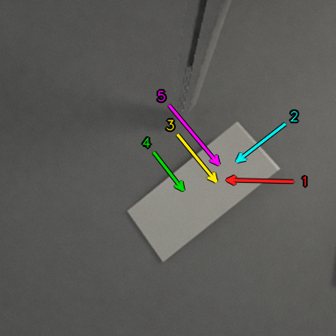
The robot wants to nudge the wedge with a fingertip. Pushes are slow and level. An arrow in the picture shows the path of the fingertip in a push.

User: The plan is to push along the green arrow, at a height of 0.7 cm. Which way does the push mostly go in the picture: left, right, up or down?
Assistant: down

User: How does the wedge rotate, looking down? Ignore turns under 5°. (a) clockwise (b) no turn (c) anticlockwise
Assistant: c
